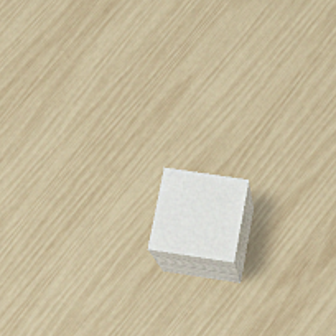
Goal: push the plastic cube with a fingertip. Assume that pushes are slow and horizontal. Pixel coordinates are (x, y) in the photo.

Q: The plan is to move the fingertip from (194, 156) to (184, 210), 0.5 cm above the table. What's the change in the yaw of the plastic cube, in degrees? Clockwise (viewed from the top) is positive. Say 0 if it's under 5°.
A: -12
